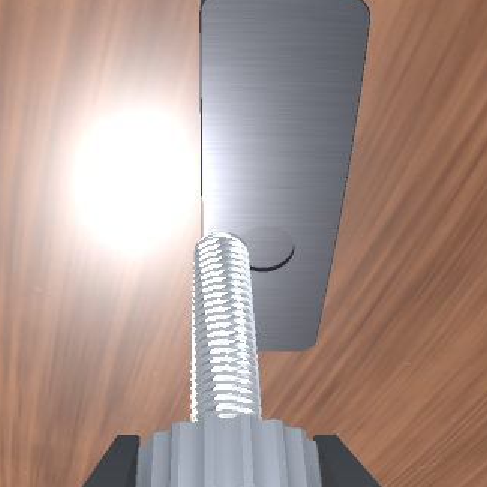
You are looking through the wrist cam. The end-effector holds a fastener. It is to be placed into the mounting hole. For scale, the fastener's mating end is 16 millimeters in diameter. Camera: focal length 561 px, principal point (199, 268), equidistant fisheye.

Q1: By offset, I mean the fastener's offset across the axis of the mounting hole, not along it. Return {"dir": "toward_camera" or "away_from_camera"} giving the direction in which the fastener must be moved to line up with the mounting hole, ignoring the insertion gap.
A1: {"dir": "away_from_camera"}

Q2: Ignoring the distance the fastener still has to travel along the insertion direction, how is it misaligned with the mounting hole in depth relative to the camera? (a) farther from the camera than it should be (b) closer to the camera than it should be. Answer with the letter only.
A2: b

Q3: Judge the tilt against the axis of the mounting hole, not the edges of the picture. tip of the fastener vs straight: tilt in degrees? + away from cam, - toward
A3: -2°

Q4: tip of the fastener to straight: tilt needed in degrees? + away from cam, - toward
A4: +2°

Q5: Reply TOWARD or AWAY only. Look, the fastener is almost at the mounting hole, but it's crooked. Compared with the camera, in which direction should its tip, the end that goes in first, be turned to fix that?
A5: AWAY

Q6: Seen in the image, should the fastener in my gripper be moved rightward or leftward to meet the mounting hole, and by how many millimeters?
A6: Rightward, 12.7 mm

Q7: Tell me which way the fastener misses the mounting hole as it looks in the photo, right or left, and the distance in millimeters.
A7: Left, 12.7 millimeters

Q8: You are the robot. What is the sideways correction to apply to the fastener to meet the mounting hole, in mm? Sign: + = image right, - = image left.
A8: +12.7 mm
